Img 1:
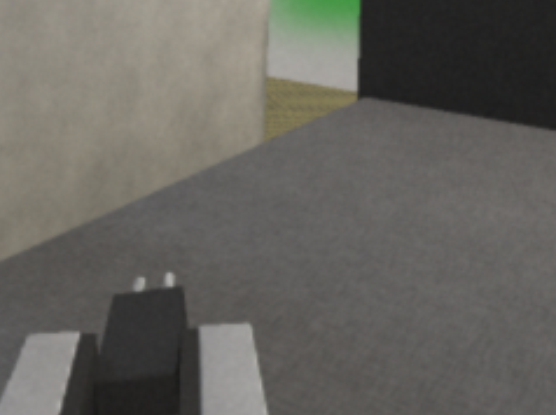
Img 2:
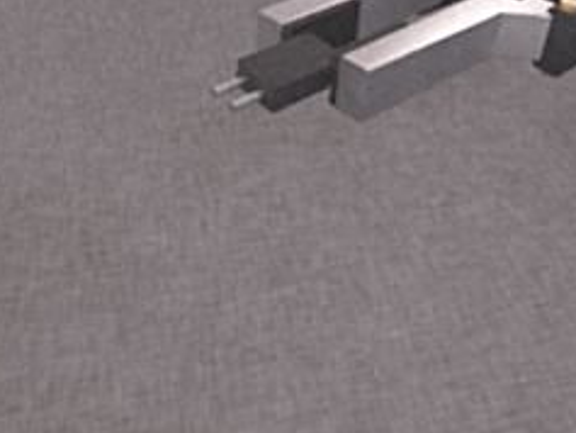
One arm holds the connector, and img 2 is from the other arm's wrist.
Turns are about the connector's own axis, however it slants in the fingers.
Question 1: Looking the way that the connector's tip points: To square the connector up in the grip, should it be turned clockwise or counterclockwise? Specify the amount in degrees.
Clockwise, 5.7 deg
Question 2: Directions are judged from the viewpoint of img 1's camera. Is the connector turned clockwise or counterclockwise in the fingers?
Counterclockwise
